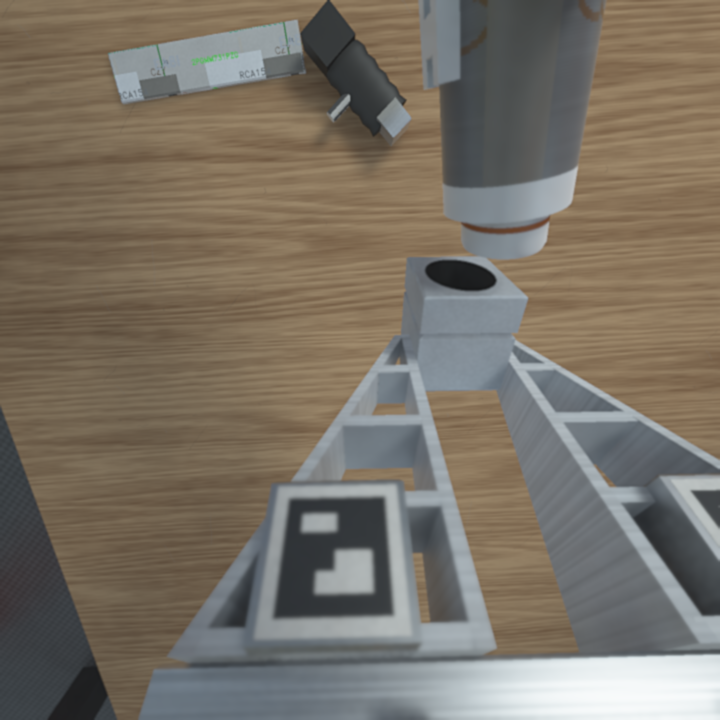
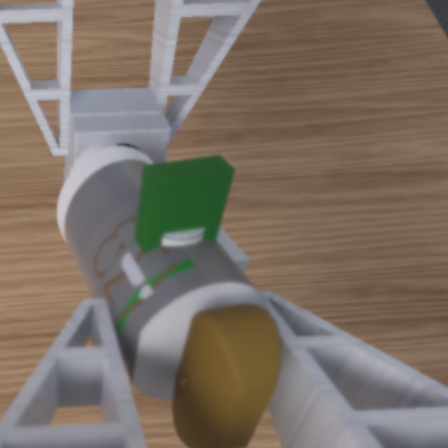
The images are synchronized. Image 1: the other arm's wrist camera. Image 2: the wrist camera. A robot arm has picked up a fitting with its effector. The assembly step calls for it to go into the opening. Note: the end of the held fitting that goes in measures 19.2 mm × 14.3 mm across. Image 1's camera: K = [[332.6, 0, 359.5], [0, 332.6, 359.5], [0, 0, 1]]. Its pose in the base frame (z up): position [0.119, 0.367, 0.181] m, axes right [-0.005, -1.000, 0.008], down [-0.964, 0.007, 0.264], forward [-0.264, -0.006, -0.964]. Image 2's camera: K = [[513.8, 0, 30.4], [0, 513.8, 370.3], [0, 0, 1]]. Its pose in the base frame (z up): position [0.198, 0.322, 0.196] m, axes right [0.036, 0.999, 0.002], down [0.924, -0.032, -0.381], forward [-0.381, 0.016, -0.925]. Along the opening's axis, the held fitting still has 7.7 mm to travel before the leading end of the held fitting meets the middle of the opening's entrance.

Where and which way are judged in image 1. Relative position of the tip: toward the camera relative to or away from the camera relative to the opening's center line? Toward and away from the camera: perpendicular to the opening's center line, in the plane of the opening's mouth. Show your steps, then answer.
Image 1: tip at (500, 242), opening at (459, 273)
Image 2: tip at (98, 187), opening at (117, 187)
Let g be the gap along the axis, d the offset away from image 1's camera, and s the offset to the right in image 1
s ≈ 6.7 mm
In image 1 it looks 6.5 mm out along the axis: 0.94 g + 0.33 d - 0.02 s = 6.5
In image 2 it looks -3.7 mm across the axis (right is positive): -0.66 d - 0.75 s = -3.7
Solving: g = 7.8 mm, d = -2.0 mm
So: toward

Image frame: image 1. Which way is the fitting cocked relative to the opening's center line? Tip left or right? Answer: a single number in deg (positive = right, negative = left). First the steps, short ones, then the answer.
Tip at (500, 242)
30 mm back along its center line: (513, 29)
If it were straight, that would be at (551, 25)
The difference has a component of 37.4 px left
At about 7.72 px/mm, that's 37.4 / 7.72 = 4.8 mm
Its tail end leans asin(4.8 / 30) = 9° that way, so its tip points right
So: 9

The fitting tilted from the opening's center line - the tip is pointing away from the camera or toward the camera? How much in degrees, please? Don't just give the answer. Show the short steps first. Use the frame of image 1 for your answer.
If it were straight, the fitting would be seen about 76° from end-on
It's seen about 71° from end-on
Its tail end leans 76 - 71 = 5° toward the camera, so its tip points away from the camera
So: away, 5°

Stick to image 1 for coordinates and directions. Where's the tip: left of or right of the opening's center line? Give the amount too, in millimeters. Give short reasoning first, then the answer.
Tip at (500, 242), opening at (459, 273)
Gap along the axis ≈ 7.7 mm
Pushed straight in, it lands at (491, 280)
Its miss has a component of 33.3 px right
Scale that way ≈ 4.95 px/mm
Offset = 33.3 / 4.95 = 6.7 mm
So: right, 6.7 mm

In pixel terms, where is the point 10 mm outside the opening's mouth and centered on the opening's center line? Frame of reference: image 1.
(467, 224)

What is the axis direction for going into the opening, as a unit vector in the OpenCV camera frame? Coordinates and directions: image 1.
[0.00, 0.82, 0.57]

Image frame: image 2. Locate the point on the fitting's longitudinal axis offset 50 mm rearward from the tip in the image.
(205, 359)

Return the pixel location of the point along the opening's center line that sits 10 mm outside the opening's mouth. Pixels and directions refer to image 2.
(124, 211)

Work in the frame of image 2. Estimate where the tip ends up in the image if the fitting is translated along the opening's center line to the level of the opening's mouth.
(93, 169)

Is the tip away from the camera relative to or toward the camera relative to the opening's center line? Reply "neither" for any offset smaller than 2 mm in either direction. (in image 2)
toward
